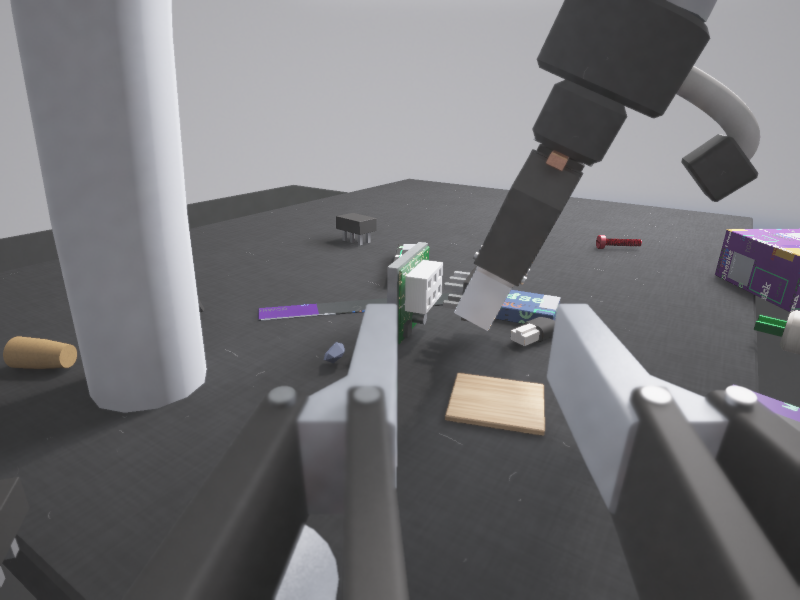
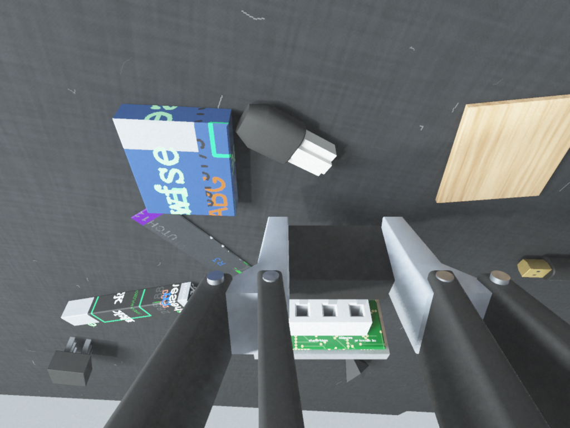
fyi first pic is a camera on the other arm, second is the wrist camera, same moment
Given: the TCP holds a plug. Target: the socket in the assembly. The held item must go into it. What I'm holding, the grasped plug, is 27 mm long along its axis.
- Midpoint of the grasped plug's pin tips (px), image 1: (449, 288)
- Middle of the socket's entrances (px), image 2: (328, 297)
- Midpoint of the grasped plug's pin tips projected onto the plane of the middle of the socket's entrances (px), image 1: (434, 286)
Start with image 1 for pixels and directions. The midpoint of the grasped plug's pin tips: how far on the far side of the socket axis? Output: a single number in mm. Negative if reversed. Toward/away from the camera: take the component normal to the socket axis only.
-0.1
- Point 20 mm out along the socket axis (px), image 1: (464, 291)
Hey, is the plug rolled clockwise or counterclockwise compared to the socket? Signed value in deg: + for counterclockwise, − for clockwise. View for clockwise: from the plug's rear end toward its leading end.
0.0
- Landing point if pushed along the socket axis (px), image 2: (328, 298)
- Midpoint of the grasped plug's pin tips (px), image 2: (330, 287)
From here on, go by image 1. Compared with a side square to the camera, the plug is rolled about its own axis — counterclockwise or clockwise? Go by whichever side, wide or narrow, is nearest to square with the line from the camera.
Counterclockwise
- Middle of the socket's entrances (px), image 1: (434, 287)
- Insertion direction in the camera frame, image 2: [0.00, 0.67, 0.74]
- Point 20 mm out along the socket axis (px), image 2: (333, 273)
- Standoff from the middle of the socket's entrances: 9.8 mm
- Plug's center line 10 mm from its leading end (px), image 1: (464, 290)
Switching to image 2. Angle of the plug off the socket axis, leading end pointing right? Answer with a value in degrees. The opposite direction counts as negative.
0.0
